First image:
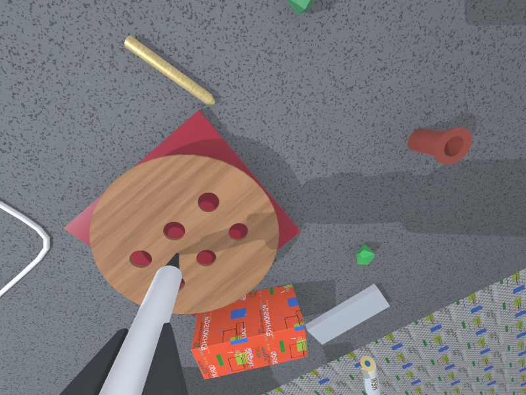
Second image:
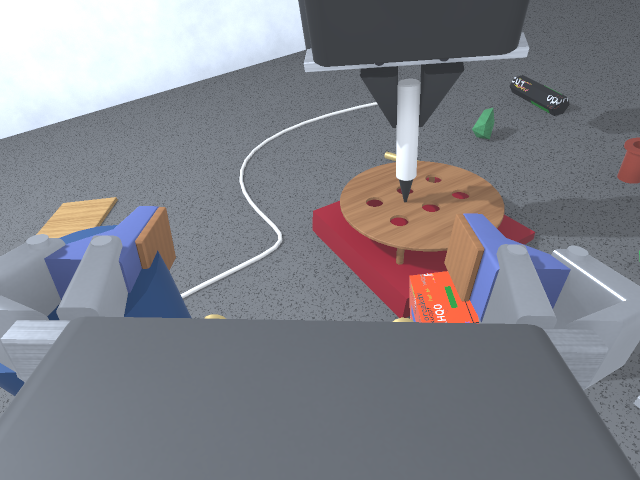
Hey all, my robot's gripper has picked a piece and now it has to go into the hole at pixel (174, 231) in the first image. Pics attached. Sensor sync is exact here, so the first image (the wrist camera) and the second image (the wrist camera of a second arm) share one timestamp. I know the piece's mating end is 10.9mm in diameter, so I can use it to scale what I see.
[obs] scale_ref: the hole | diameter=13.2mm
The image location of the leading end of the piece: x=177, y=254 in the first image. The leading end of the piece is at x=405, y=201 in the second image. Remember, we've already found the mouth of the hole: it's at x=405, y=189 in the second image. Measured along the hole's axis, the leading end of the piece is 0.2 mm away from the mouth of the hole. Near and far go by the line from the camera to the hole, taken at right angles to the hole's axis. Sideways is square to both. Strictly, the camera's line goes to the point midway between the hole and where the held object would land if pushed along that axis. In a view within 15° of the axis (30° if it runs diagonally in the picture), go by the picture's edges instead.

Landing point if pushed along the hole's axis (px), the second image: x=405, y=201
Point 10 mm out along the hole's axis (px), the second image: x=406, y=178
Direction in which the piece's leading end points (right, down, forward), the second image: [0.10, 0.79, 0.60]
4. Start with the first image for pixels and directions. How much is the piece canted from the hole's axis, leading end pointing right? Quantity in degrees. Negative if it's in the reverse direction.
2
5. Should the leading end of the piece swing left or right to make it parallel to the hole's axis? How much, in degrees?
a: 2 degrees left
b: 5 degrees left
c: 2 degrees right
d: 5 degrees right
a
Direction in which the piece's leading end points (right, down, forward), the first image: [-0.16, -0.32, 0.93]
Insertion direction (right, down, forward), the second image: [0.07, 0.78, 0.62]
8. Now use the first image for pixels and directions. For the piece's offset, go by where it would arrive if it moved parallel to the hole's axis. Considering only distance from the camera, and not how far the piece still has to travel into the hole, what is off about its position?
It is too far from the camera
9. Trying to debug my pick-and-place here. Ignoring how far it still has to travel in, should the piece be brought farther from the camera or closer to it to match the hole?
Closer
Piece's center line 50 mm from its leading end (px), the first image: x=153, y=318
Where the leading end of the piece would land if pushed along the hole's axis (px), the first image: x=177, y=254
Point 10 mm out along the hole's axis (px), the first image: x=171, y=239
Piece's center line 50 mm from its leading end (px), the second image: x=407, y=137
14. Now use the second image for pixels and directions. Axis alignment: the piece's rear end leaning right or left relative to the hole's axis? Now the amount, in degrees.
Left, 2 degrees
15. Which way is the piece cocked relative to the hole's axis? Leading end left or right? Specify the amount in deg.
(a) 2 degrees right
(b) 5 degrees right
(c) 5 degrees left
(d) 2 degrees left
a
